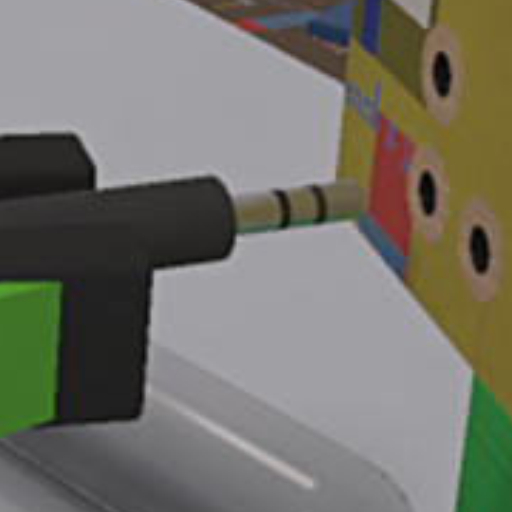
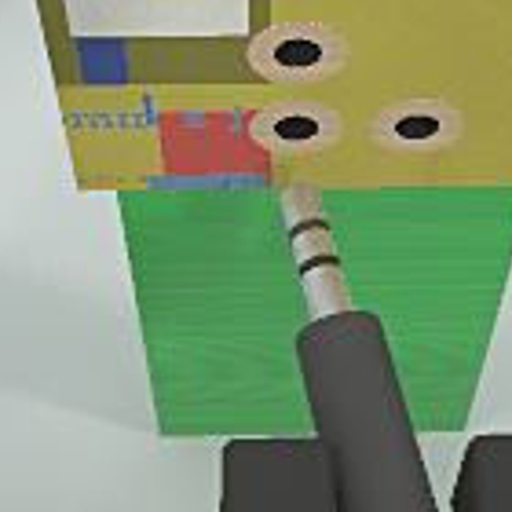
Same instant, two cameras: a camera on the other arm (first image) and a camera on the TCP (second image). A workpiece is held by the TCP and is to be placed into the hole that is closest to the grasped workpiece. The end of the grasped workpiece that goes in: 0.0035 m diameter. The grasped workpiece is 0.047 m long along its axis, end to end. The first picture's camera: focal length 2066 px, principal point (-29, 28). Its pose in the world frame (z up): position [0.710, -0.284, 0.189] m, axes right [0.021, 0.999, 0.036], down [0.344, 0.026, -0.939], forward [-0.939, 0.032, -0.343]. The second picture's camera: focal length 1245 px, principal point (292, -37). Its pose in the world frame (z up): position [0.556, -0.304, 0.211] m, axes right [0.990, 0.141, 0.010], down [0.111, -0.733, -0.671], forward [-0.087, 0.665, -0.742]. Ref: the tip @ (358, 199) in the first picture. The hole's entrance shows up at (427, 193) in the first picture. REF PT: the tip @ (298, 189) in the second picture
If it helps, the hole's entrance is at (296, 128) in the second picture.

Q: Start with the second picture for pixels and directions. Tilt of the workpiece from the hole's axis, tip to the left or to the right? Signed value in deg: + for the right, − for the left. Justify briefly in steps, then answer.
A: Tip at (298, 189)
20 mm back along its center line: (357, 404)
If it were straight, that would be at (304, 412)
The difference has a component of 53.3 px to the right
At about 12.92 px/mm, that's 53.3 / 12.92 = 4.1 mm
Its rear end leans asin(4.1 / 20) = 12° that way, so its tip points to the left
Answer: -12

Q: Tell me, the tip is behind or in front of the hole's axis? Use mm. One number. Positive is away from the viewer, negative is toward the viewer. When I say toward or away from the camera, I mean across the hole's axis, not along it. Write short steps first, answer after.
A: The second picture: tip at (298, 189), hole at (296, 128)
The first picture: tip at (358, 199), hole at (427, 193)
Let g be the gap along the axis, d the offset away from the second picture's camera, and s the offset to the right in the second picture
s ≈ 0.0 mm
In the second picture it looks 5.3 mm out along the axis: 0.82 g + 0.57 d = 5.3
In the first picture it looks 0.2 mm across the axis (down is positive): 0.91 d + 0.41 s = 0.2
Solving: g = 6.3 mm, d = 0.2 mm
Answer: 0.2
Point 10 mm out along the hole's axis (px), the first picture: (317, 198)
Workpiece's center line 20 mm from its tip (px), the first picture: (151, 226)
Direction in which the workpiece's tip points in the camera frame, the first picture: [0.92, -0.08, 0.37]
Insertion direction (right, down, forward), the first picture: [0.98, -0.03, 0.18]
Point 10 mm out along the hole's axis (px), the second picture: (299, 224)
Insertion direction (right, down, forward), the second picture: [-0.02, -0.74, 0.67]
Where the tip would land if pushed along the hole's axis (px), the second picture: (296, 129)
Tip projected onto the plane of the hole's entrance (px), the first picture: (427, 195)
